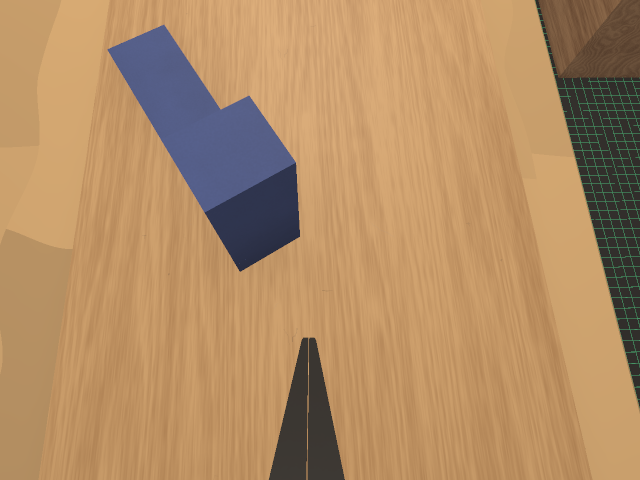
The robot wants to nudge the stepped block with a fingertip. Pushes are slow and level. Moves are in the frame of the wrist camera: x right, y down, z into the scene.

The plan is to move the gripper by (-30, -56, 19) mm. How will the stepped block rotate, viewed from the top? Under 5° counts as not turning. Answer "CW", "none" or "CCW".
none

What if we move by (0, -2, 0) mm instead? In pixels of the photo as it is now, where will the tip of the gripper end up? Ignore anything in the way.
(308, 335)
